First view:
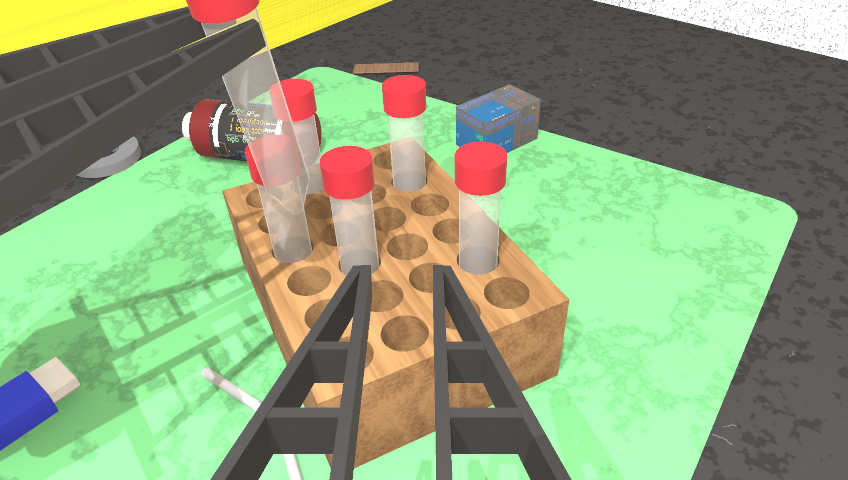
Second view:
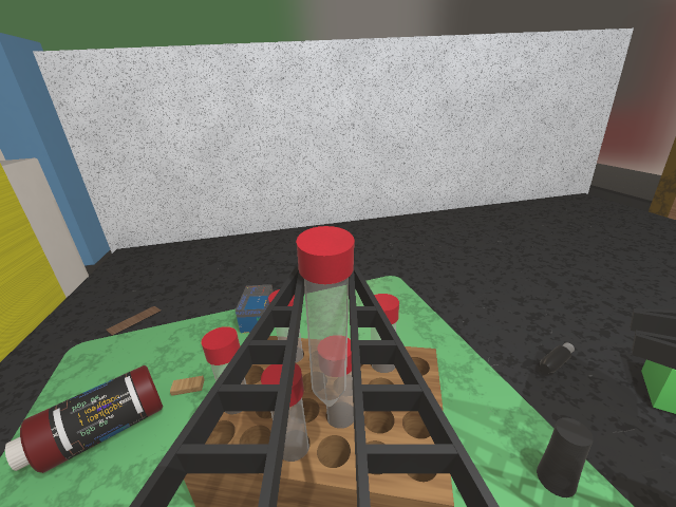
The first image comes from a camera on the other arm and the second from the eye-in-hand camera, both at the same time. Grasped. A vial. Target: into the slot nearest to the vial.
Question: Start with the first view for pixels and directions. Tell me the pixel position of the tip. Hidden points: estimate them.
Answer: (297, 211)
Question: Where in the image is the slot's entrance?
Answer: (309, 280)
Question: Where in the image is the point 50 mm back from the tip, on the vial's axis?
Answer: (265, 119)
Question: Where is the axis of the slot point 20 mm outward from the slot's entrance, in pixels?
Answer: (302, 249)
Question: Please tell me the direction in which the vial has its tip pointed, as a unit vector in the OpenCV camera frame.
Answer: [0.10, 0.68, 0.73]
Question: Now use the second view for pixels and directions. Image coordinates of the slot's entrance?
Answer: (333, 450)
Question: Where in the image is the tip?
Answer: (329, 402)
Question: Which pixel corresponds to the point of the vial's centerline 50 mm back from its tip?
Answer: (327, 343)
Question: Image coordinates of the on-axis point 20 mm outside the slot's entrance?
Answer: (331, 429)
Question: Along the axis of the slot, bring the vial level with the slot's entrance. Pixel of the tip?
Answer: (333, 449)
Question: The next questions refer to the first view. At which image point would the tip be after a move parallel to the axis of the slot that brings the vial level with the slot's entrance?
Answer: (311, 279)
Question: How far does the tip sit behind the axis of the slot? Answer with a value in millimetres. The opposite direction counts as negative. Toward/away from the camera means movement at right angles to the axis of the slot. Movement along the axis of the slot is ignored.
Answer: 0.3
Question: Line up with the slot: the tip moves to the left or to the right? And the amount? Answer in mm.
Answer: Left, 1.1 mm
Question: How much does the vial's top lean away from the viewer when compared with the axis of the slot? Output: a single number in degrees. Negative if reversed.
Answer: -6
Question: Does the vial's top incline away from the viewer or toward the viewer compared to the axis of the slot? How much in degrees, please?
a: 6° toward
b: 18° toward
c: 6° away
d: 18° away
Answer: a
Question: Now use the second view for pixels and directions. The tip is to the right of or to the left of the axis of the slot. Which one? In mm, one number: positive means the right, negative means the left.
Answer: 0.2
